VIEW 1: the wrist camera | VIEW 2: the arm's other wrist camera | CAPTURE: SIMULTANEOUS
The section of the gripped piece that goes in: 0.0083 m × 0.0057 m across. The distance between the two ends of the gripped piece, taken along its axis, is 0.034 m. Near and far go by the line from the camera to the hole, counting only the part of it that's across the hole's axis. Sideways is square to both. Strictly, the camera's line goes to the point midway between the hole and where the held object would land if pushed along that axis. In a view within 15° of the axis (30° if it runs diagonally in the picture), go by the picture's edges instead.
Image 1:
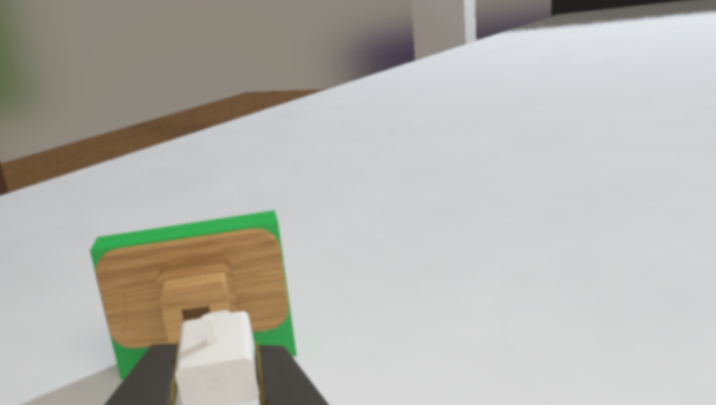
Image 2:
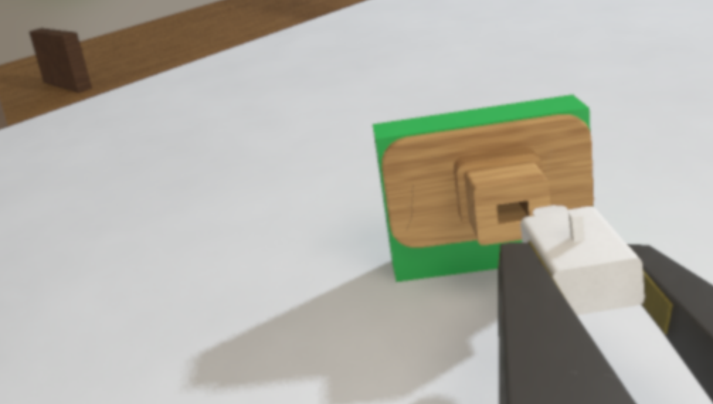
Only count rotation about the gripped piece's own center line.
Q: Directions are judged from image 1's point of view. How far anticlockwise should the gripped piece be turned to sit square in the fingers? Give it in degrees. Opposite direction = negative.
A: -12
